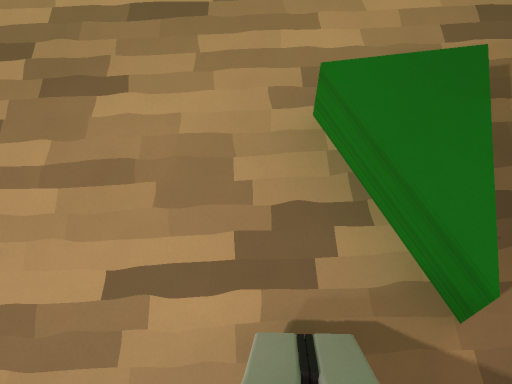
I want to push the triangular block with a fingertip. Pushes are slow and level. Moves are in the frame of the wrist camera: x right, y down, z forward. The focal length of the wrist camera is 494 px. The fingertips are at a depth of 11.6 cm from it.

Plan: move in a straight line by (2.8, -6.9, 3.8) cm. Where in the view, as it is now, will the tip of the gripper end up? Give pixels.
(382, 98)

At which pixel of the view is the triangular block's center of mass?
(418, 145)

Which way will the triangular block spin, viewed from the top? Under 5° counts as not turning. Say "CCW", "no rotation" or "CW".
CW
